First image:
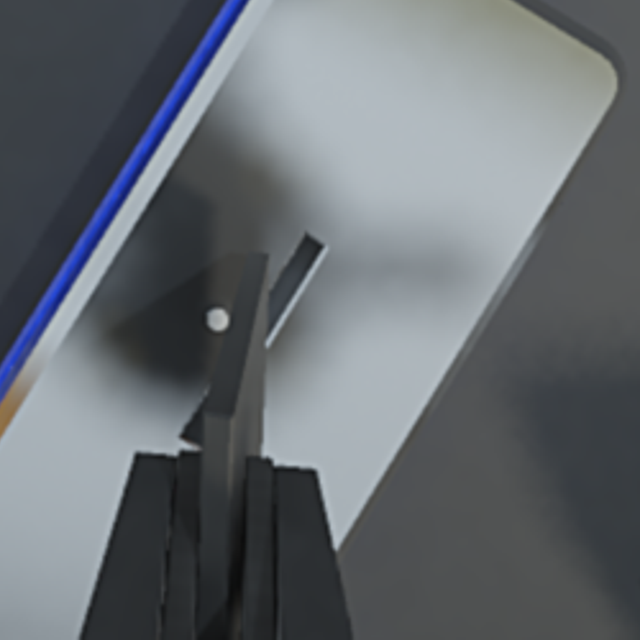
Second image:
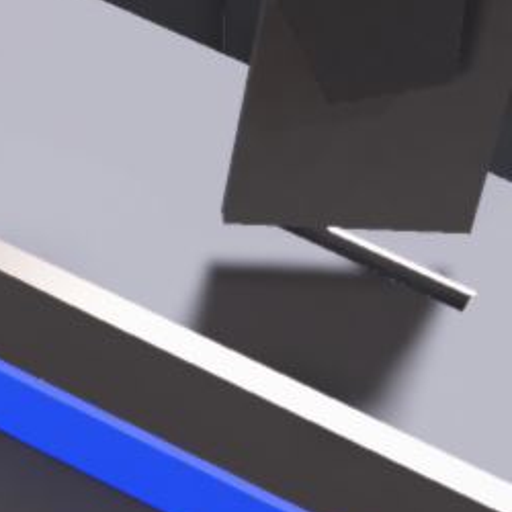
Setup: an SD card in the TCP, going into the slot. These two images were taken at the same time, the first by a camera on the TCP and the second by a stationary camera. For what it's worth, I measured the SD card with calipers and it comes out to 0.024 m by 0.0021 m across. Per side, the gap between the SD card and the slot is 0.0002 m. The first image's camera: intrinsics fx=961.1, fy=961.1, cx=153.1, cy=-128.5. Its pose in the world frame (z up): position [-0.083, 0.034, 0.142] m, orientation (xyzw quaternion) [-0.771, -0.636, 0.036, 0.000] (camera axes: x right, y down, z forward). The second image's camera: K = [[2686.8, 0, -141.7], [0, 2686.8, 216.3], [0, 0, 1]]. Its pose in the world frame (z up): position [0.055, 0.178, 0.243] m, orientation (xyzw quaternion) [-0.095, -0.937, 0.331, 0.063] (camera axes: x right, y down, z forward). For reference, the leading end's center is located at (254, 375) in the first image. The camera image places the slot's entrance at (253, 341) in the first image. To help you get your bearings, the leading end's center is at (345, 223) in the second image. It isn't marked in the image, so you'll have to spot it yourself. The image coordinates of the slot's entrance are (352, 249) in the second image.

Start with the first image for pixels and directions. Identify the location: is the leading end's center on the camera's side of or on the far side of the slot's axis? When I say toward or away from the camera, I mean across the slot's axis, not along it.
far side
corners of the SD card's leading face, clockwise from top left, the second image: (220, 210), (466, 220), (470, 235), (222, 225)
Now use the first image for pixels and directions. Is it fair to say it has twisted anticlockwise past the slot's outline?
Yes
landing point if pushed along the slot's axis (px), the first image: (252, 356)
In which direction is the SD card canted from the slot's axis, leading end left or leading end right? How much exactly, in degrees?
8 degrees right
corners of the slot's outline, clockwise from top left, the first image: (305, 234), (325, 247), (201, 449), (180, 436)
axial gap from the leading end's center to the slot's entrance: 0.0039 m
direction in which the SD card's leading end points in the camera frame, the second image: [-0.05, 0.73, 0.68]
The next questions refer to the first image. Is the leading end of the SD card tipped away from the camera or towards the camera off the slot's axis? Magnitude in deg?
1 degree away
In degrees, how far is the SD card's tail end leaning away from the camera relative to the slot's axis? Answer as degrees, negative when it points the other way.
-1
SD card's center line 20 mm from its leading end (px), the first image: (231, 494)
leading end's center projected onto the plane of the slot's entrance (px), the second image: (337, 248)
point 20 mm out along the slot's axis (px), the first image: (265, 449)
